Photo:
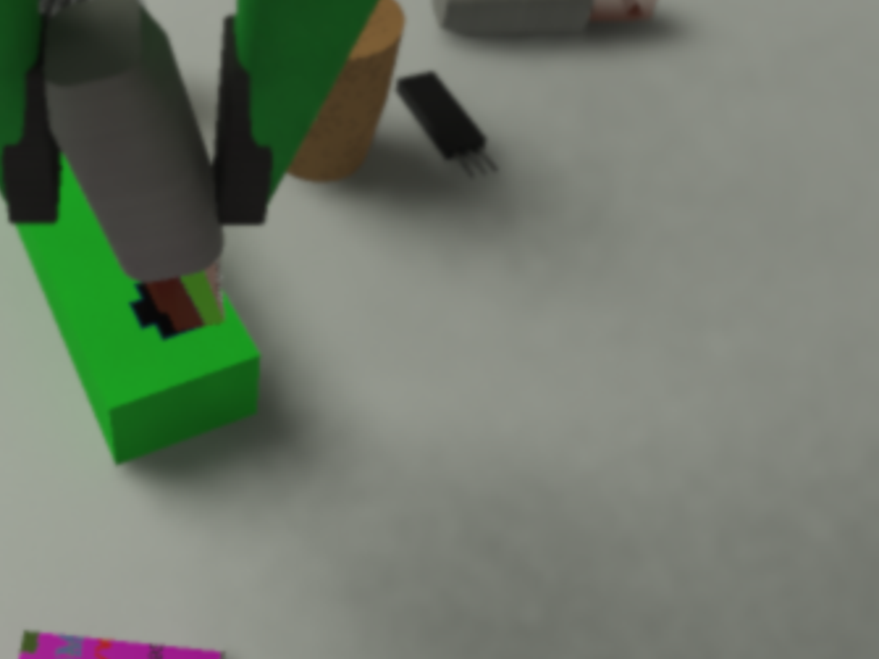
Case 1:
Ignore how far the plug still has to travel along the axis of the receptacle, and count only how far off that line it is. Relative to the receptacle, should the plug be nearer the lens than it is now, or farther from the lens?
Farther
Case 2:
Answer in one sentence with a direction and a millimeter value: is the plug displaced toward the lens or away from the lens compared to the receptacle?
It is displaced 13.0 mm toward the lens.
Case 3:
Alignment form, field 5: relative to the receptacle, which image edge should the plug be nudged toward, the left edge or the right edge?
Left edge
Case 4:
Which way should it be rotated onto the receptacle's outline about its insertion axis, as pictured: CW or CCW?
CCW
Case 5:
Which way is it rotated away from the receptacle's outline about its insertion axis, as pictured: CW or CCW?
CW
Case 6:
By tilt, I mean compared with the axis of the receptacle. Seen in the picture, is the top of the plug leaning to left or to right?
left
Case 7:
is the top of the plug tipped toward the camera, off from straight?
yes
